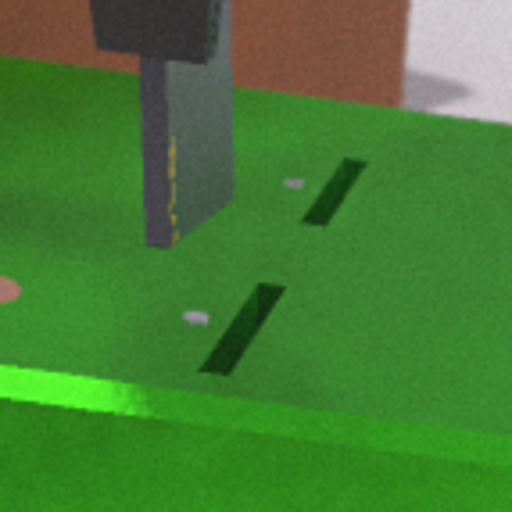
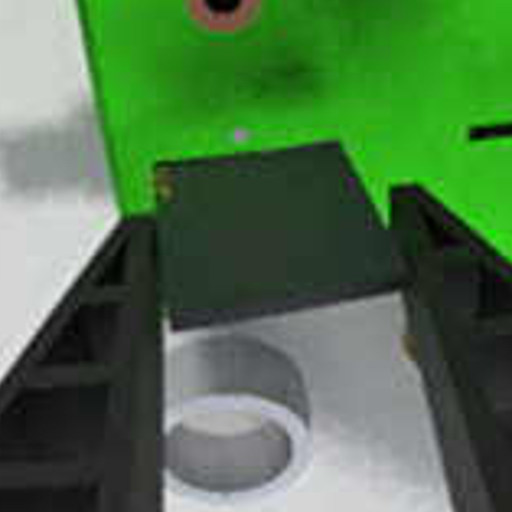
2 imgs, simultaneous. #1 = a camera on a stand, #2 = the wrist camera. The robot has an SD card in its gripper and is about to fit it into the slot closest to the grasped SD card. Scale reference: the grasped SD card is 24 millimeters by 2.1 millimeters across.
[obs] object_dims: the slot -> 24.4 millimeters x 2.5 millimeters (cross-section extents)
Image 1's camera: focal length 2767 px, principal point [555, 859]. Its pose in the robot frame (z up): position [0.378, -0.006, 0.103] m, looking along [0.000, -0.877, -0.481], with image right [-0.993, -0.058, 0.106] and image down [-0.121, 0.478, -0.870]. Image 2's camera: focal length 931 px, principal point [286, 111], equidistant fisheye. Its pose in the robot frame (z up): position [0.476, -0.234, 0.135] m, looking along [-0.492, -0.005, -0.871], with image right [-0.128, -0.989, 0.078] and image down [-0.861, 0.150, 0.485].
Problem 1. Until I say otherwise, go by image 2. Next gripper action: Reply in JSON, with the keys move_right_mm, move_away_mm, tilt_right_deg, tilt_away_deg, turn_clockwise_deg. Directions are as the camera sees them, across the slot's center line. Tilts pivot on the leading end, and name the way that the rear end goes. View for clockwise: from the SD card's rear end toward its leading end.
{"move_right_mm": -0.4, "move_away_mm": 4.9, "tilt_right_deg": -6, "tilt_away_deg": 6, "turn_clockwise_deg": 0}
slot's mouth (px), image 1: [244, 327]
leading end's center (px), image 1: [192, 223]
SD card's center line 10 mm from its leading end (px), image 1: [188, 97]
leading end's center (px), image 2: [246, 160]
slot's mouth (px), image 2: [243, 160]
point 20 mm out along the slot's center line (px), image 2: [249, 250]
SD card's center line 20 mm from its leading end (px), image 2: [272, 241]
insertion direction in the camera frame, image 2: [-0.08, -0.49, 0.87]
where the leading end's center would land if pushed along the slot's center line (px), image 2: [243, 128]
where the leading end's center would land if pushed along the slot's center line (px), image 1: [188, 316]
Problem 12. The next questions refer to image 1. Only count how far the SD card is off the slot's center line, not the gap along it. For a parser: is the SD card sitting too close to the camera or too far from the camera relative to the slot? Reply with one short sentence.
It is too far from the camera.
